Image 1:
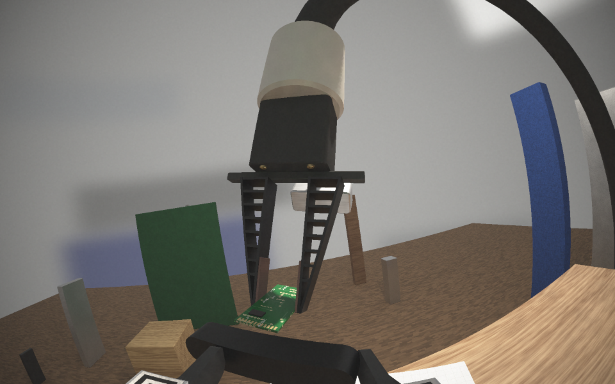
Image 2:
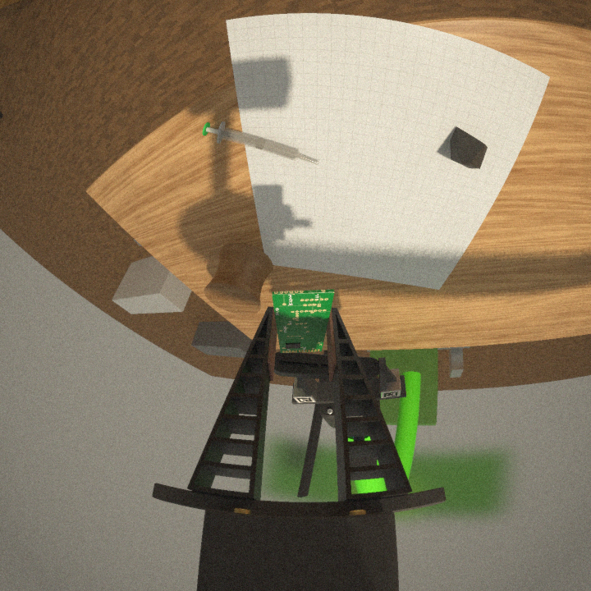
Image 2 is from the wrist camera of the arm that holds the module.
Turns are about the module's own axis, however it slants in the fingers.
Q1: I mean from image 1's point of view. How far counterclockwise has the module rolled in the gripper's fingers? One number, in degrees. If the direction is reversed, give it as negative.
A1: -4
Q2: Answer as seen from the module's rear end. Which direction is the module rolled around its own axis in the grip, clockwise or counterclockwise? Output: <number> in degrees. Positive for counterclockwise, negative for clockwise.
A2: 4
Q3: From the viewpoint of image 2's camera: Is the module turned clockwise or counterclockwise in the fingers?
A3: counterclockwise
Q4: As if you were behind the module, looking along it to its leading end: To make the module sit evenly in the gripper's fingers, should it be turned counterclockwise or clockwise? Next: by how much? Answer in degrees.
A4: 4° clockwise
